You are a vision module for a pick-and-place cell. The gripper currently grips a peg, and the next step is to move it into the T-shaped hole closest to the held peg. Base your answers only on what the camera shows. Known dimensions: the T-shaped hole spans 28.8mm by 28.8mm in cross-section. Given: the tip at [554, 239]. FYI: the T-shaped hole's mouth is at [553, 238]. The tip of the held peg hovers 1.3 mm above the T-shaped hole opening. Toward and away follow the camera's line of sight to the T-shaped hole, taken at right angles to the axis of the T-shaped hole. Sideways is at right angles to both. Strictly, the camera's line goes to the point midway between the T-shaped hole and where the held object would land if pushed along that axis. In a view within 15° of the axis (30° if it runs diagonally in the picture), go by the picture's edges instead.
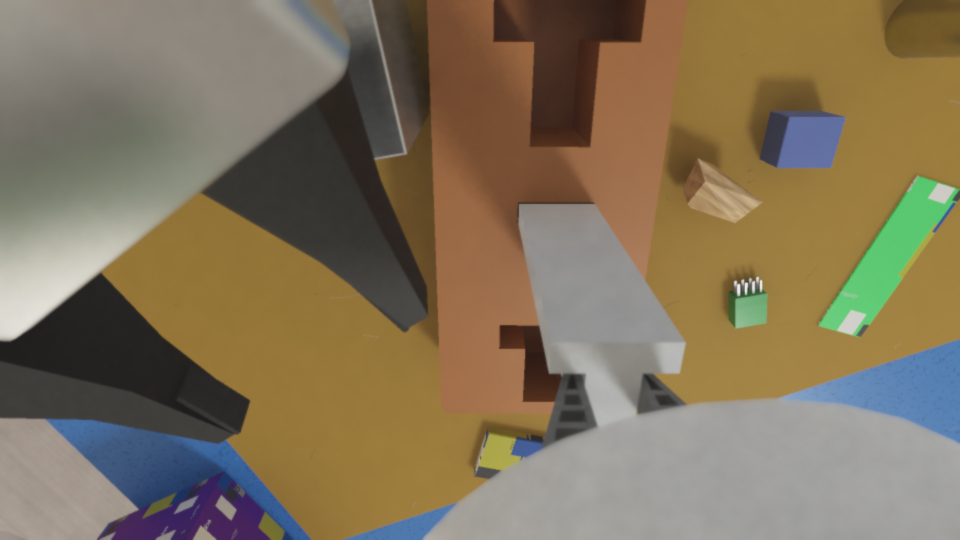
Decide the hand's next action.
It's lined up and straight, so slide it straight in.
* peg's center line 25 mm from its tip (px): [564, 266]
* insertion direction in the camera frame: [0.00, -0.43, 0.90]
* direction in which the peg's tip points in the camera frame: [0.00, -0.42, 0.91]
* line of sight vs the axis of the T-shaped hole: 23 degrees
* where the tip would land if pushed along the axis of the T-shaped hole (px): [554, 237]
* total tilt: 0 degrees
